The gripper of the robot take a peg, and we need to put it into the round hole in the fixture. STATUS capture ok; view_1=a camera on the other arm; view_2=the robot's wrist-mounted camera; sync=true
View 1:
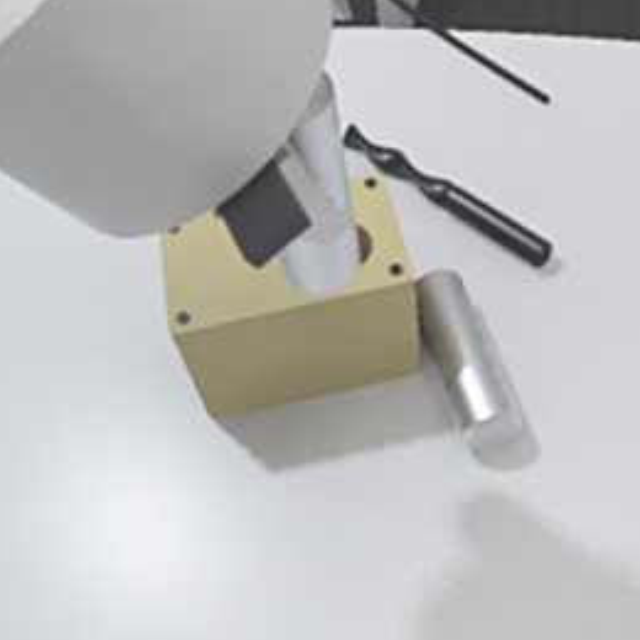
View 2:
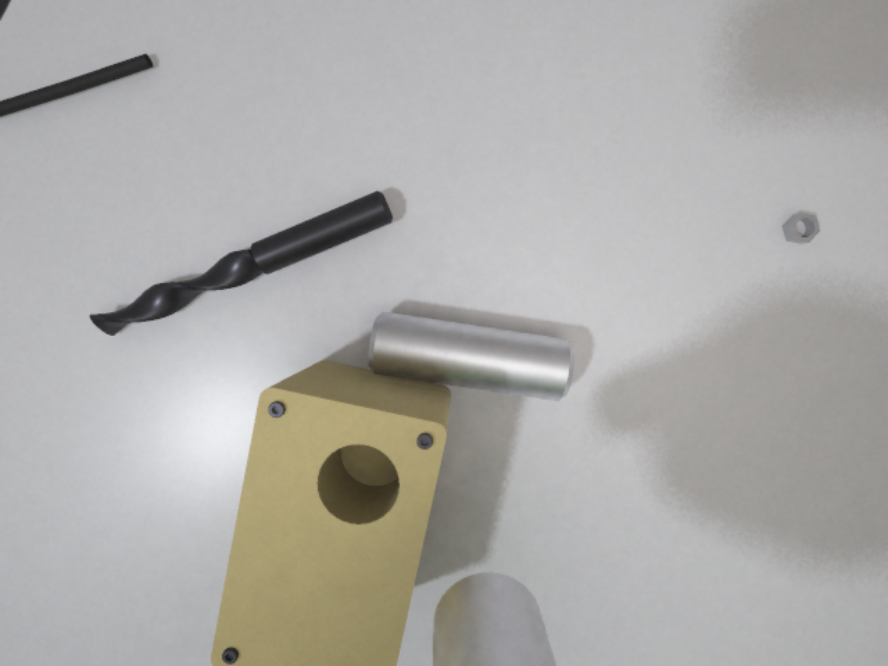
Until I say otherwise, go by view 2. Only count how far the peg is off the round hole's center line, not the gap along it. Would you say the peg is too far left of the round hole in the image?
No
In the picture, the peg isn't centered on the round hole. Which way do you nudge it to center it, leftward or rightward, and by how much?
Leftward, 36 mm
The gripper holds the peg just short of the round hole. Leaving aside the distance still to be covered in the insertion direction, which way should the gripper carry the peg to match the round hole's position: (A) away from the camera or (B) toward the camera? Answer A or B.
B
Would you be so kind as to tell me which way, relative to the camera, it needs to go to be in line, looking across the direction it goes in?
Toward the camera
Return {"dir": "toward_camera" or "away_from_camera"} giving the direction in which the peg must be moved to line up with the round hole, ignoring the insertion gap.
{"dir": "toward_camera"}
